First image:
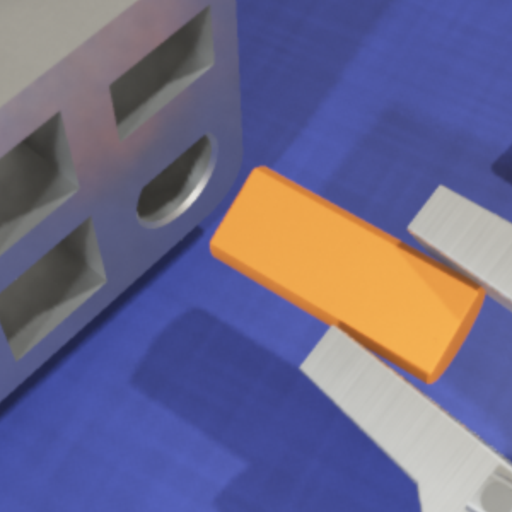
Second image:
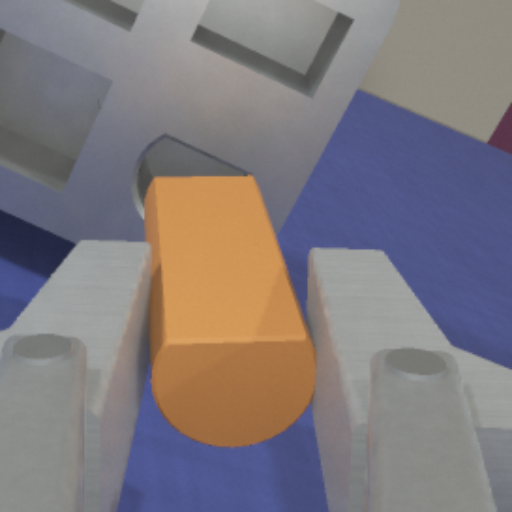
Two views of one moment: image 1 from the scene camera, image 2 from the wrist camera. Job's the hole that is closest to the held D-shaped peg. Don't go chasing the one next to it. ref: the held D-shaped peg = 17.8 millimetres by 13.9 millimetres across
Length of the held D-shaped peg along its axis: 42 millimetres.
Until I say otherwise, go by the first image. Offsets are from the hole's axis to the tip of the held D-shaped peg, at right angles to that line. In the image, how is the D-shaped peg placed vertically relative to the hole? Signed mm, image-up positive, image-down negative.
+2.3 mm
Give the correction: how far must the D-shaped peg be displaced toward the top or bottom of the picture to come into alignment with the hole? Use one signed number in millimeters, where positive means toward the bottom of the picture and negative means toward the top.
+2.3 mm
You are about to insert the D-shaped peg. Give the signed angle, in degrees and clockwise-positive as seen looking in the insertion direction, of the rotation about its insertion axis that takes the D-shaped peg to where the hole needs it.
+24.5°
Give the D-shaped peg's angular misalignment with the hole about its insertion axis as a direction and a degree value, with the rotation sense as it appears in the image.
anticlockwise 24.5 deg
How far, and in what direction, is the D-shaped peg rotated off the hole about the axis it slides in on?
24.5 degrees counterclockwise
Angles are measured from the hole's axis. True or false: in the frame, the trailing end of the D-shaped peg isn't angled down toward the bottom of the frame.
True
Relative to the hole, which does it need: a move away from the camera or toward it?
away
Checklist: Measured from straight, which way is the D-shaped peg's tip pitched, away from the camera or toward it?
The tip is pitched 3.2° toward the camera.
